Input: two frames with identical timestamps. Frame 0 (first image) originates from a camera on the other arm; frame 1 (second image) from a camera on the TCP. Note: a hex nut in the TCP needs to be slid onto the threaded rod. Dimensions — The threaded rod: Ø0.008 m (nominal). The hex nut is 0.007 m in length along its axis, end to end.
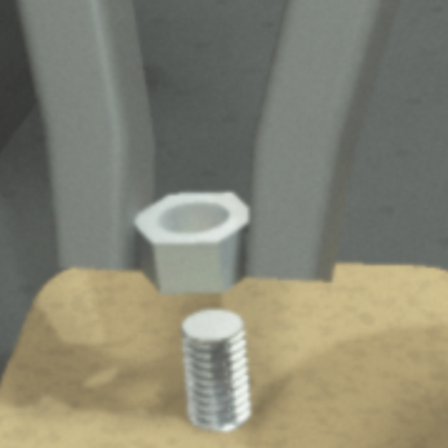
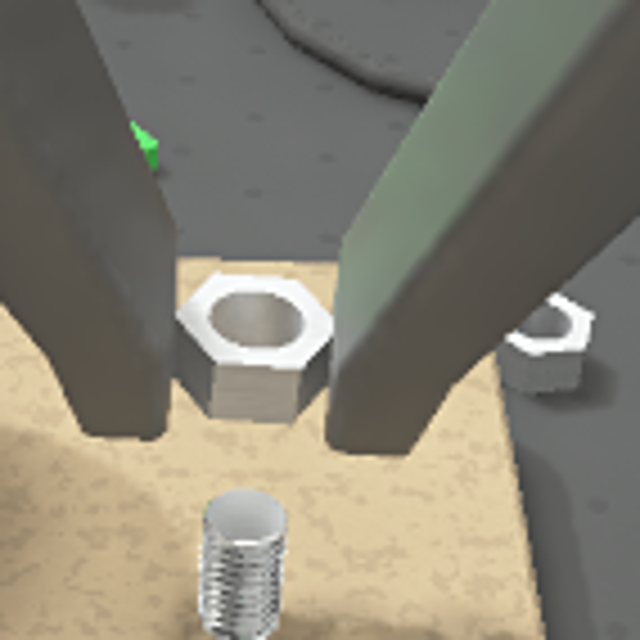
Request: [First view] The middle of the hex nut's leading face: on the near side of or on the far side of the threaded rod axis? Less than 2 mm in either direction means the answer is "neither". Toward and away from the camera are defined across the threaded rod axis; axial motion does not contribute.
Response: Near side
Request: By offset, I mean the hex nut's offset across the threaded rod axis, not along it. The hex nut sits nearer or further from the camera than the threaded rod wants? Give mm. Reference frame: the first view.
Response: Nearer, 6.3 mm.
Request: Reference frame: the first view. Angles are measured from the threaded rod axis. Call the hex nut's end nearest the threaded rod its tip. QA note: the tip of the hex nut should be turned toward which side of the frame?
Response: Left
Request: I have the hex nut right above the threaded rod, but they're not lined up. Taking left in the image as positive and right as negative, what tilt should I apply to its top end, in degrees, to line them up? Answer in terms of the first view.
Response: -3°
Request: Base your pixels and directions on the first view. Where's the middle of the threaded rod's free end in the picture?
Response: x=212, y=324
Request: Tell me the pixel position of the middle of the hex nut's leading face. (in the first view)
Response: x=200, y=270
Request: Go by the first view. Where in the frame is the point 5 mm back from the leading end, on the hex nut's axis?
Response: x=195, y=231
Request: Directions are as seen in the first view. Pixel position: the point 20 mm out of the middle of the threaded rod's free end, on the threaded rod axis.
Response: x=201, y=176
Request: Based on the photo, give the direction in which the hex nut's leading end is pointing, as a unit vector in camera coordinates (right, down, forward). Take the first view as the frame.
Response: [0.05, 0.81, 0.58]
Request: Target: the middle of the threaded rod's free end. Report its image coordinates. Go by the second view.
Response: x=245, y=515
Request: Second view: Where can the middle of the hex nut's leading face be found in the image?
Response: x=248, y=378
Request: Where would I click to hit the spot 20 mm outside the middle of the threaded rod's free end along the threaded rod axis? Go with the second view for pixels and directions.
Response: x=258, y=341
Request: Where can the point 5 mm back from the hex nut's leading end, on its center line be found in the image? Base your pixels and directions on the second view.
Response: x=254, y=335
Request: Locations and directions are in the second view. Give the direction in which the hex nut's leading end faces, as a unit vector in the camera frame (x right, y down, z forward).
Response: [-0.11, 0.63, 0.77]
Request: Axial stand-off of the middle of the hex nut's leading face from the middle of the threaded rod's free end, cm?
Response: 1.10 cm
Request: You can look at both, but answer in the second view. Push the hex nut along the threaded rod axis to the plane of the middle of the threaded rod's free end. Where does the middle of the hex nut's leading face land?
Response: x=242, y=470
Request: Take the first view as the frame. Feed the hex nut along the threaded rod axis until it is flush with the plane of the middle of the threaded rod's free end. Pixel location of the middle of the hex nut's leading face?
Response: x=206, y=350
